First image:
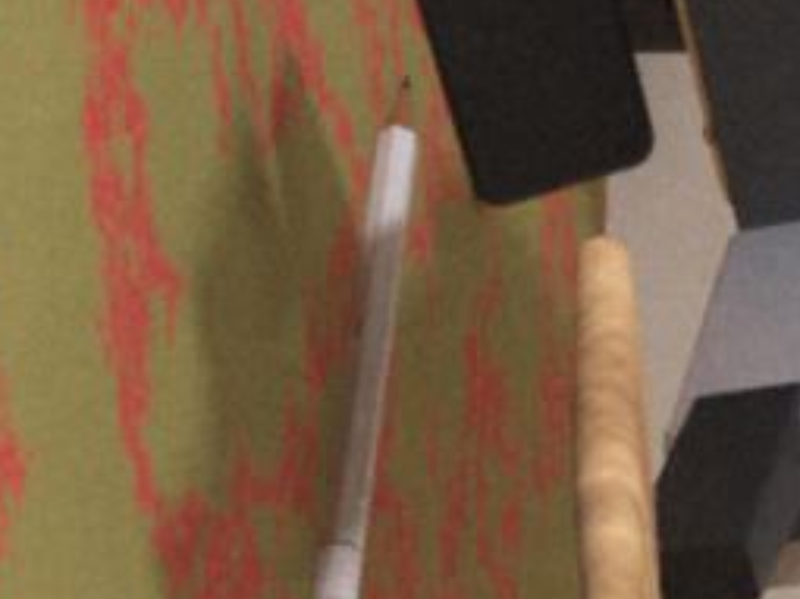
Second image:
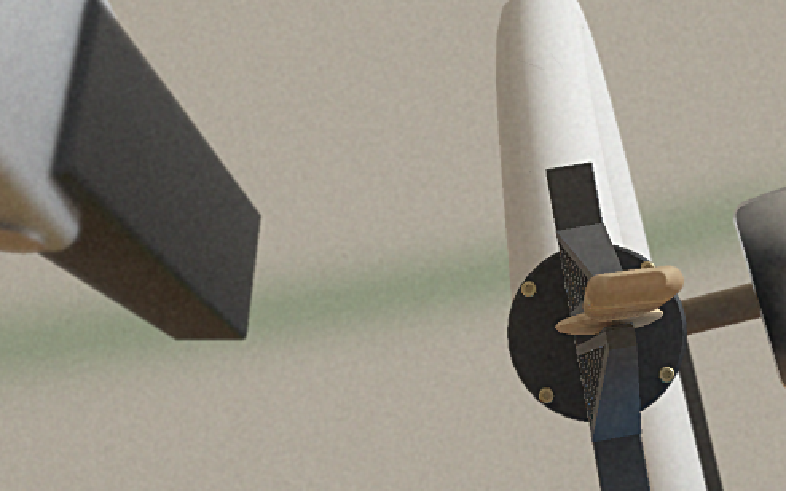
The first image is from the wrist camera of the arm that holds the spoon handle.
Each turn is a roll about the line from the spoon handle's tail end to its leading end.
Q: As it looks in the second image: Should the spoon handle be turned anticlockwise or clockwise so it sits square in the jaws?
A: anticlockwise
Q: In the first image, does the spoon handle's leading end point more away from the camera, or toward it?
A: away
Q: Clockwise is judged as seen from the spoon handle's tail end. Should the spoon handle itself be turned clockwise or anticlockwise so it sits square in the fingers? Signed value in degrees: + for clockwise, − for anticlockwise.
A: 2.4
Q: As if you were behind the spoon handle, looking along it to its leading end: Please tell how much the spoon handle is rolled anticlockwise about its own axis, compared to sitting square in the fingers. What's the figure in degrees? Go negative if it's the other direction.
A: 2.4
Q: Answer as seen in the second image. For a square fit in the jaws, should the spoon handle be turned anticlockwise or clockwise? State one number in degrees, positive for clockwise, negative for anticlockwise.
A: -2.4
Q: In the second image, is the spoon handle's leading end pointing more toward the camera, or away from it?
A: toward
